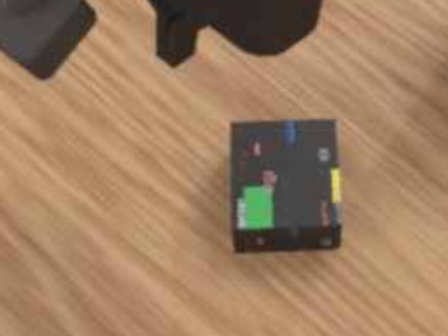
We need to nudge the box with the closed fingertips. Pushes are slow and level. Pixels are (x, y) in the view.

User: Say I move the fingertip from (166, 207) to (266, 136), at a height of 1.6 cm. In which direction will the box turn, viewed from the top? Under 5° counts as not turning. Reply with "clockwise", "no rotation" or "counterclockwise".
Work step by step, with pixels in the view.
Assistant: In the view, it goes mostly right.
The center of mass is at (285, 185).
The push's line passes above the center of mass.
Pushing right, above the center of mass, turns it clockwise.
Answer: clockwise
